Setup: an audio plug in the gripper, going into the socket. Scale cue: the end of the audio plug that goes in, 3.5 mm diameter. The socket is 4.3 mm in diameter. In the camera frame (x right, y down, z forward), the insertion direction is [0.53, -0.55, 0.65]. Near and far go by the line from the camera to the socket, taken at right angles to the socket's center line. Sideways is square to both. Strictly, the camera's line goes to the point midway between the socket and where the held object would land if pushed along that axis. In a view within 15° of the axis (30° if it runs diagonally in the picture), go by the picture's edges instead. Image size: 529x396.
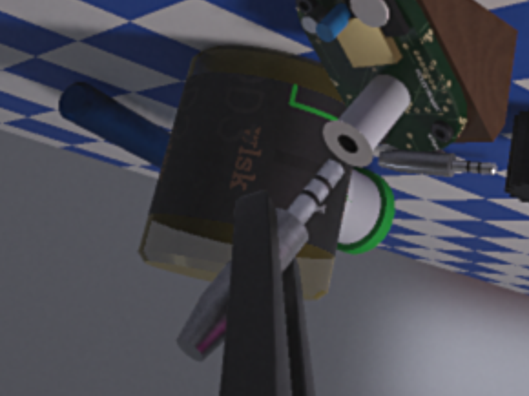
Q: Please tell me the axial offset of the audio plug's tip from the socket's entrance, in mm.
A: 7.3 mm

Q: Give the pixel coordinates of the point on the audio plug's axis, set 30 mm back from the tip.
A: (226, 304)

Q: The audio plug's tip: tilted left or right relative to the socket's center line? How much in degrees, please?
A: Left, 1 degree

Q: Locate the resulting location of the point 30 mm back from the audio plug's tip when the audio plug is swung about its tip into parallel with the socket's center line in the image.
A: (224, 302)

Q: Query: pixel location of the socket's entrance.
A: (347, 143)

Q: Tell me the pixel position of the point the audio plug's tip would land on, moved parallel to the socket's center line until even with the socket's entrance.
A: (359, 138)

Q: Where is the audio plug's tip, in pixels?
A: (336, 165)

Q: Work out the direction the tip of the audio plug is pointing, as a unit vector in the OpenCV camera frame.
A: [0.52, -0.56, 0.65]

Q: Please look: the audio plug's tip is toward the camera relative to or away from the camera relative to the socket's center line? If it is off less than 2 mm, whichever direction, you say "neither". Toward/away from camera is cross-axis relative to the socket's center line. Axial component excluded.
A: Toward
